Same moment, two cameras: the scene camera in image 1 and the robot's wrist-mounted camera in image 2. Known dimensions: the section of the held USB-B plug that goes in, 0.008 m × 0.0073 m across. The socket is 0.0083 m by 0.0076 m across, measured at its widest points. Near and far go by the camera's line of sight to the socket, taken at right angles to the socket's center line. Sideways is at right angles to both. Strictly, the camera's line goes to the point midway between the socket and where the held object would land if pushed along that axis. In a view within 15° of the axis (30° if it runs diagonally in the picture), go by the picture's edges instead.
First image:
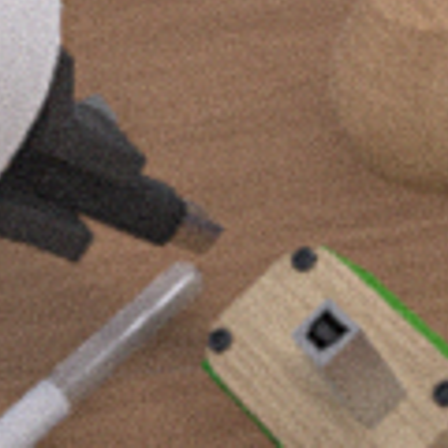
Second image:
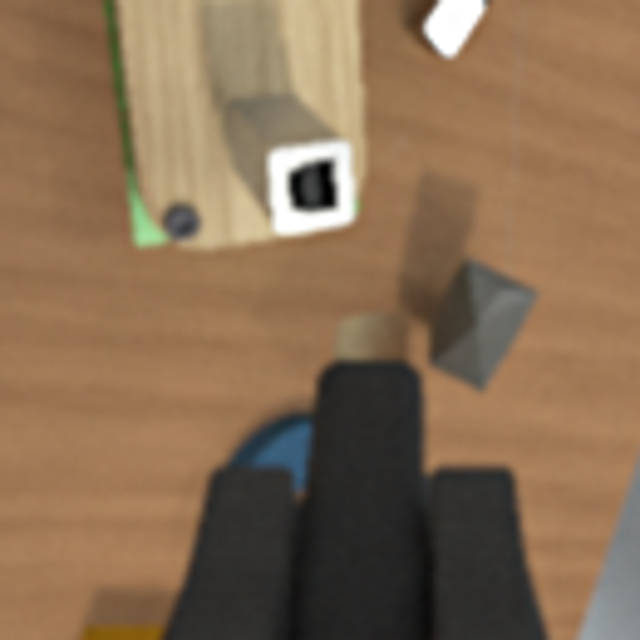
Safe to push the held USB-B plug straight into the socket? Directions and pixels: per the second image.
No. Swing the held USB-B plug's back end 20.2 degrees to the right, pivoting on its leading end. Move the held USB-B plug 7.5 mm to the right. Then push it straight in.
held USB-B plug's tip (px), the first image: [204, 232]
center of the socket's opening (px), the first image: [325, 331]
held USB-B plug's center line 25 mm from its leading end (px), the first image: [120, 197]
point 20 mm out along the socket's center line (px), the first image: [287, 280]
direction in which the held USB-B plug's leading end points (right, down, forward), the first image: [0.63, 0.42, 0.66]
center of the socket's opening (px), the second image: [312, 187]
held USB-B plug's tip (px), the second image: [373, 345]
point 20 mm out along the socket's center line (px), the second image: [357, 238]
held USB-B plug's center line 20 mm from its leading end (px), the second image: [368, 449]
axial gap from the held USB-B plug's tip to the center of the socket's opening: 47.9 mm
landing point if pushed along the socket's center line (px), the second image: [260, 196]
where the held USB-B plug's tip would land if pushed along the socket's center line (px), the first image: [299, 357]
